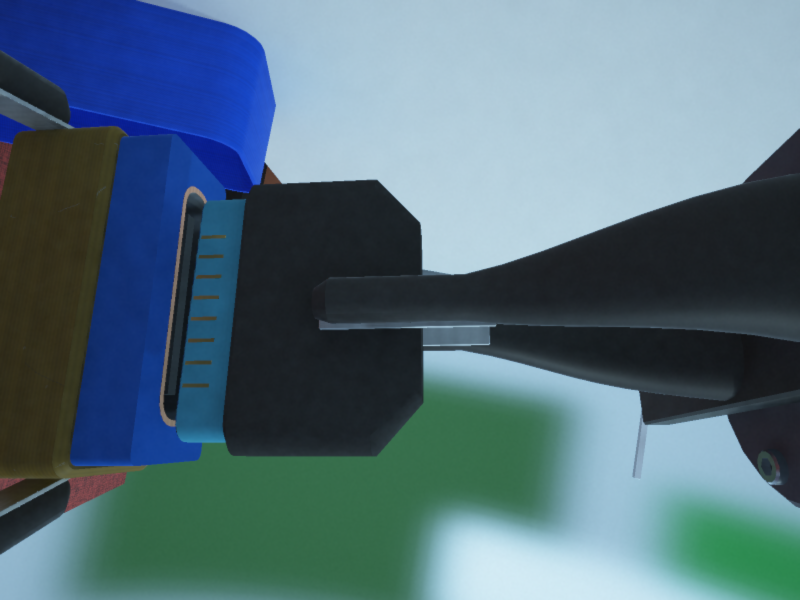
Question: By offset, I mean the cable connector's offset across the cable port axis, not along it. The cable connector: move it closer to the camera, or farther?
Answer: Farther
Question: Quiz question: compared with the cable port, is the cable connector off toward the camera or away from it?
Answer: Toward it
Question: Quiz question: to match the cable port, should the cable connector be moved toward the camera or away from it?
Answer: Away from it
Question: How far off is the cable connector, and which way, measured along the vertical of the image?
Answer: 2.0 mm toward the bottom
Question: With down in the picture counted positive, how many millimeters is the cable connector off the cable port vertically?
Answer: 2.0 mm
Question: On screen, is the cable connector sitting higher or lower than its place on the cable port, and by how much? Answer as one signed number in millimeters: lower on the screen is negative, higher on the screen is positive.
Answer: -2.0 mm
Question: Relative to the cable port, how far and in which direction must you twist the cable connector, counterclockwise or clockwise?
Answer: Twist it 2° counterclockwise.
